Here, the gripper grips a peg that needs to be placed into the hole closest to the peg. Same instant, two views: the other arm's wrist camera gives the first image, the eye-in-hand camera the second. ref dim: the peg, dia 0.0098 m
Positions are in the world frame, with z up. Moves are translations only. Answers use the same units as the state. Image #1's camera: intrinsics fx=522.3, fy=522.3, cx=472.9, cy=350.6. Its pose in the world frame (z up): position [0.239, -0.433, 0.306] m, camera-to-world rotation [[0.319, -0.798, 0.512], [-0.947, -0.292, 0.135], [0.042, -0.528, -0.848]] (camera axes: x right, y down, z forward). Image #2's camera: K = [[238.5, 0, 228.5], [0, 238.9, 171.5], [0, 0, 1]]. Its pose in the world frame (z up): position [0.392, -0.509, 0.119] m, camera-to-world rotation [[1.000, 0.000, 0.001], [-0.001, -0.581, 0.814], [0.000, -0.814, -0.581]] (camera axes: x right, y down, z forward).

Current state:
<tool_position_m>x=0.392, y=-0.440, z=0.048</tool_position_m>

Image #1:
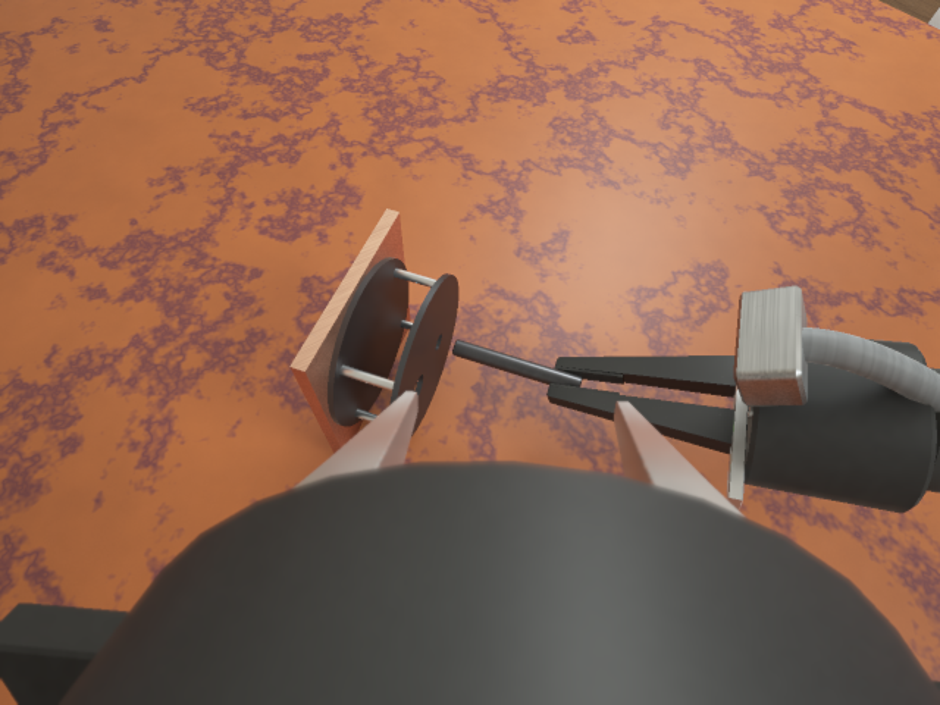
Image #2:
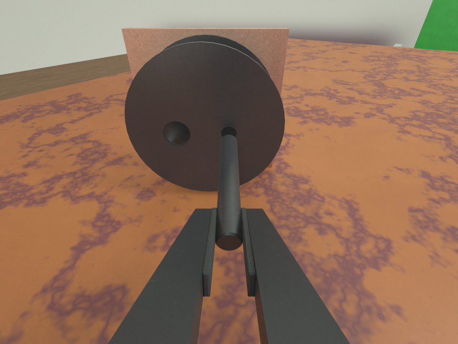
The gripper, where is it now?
x=0.392, y=-0.440, z=0.048

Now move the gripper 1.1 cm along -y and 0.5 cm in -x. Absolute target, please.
x=0.387, y=-0.451, z=0.048
